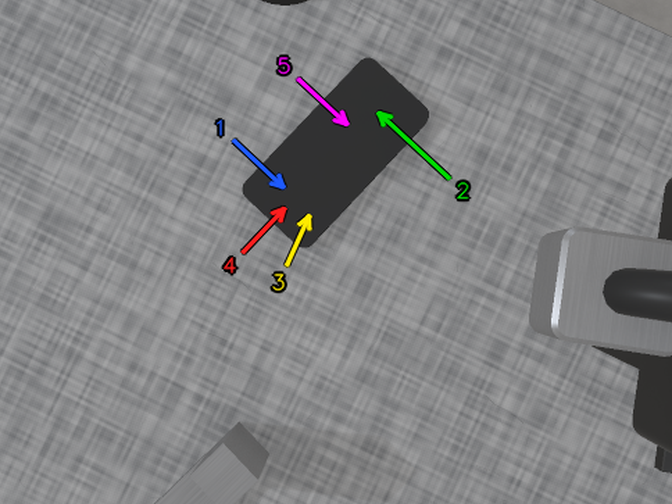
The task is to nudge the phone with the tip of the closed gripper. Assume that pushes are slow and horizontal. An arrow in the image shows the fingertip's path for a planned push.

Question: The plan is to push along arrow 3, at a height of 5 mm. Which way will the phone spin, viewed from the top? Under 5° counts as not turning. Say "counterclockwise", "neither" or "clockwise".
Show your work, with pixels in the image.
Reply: The push goes from (287, 264) to (308, 216).
In the image, it goes mostly up.
The center of mass is at (336, 153).
The push's line passes through the center of mass.
Pushing up, through the center of mass, slides it with almost no turn.
Answer: neither
